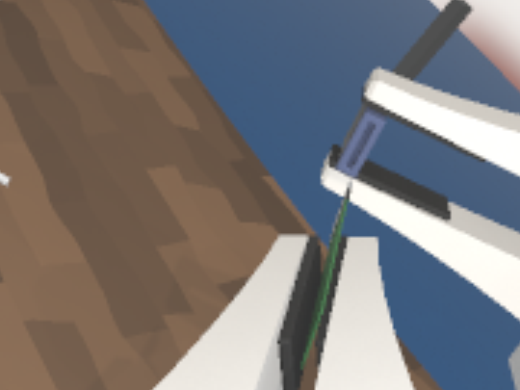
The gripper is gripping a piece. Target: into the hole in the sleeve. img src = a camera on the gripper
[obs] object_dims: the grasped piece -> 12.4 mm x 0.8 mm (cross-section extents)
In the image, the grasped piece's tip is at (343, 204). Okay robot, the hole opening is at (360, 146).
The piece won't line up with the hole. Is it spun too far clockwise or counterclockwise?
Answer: It's spun 9° too far counterclockwise.
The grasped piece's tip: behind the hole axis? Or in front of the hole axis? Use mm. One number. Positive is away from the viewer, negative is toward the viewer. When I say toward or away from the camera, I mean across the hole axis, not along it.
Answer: 5.8
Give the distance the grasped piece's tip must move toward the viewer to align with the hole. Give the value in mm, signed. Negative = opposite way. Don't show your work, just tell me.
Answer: 5.8
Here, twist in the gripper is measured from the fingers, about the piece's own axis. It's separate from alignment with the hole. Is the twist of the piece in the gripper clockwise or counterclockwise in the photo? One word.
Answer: clockwise
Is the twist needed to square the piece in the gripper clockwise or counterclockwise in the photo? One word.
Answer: counterclockwise
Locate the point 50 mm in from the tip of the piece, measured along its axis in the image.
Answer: (314, 327)
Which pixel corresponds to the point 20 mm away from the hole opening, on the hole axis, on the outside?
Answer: (353, 175)
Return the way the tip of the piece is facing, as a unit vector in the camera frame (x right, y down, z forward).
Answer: [0.02, -0.28, 0.96]
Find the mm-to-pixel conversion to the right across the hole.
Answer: 4.0
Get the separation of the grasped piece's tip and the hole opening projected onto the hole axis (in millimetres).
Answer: 24.0 mm
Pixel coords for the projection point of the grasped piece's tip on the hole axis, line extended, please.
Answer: (352, 182)
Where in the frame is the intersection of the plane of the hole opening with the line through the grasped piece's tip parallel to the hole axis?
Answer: (351, 166)
